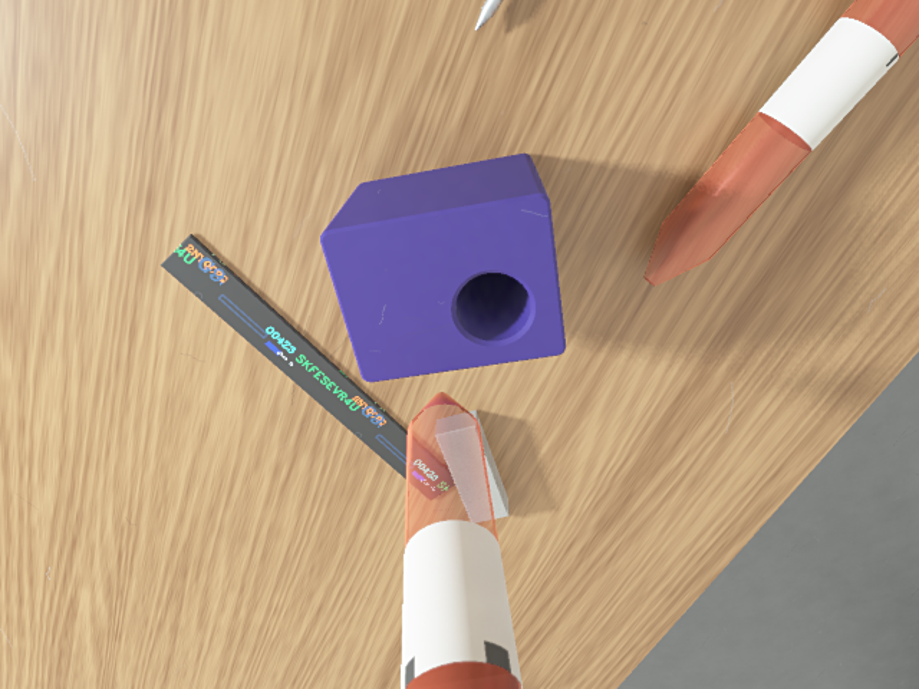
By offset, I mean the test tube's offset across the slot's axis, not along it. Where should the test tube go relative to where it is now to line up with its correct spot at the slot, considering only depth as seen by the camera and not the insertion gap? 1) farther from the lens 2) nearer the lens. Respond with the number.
2

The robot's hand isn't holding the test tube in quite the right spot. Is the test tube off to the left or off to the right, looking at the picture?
It's off to the left.

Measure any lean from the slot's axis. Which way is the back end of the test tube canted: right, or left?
It's canted right.
